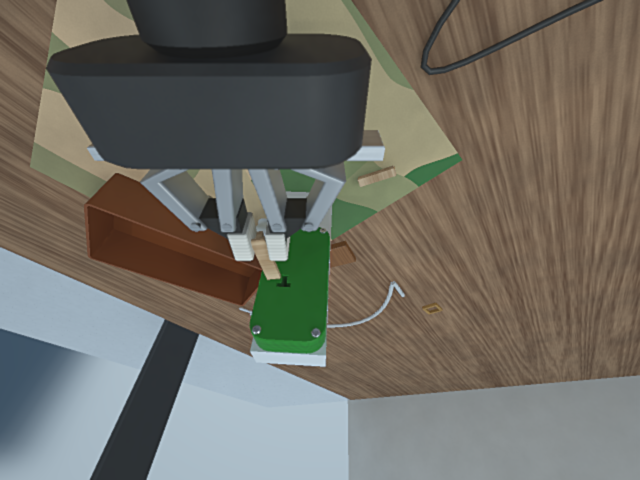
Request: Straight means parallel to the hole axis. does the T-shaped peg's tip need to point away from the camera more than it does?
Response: yes

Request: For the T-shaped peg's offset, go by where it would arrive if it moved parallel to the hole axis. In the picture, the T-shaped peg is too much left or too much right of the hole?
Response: Too much left

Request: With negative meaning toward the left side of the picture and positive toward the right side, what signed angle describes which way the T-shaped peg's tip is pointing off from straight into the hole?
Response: +7°

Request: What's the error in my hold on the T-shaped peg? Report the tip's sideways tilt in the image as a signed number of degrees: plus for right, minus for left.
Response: 7°

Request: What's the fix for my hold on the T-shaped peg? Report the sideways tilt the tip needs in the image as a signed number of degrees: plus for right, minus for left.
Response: -7°
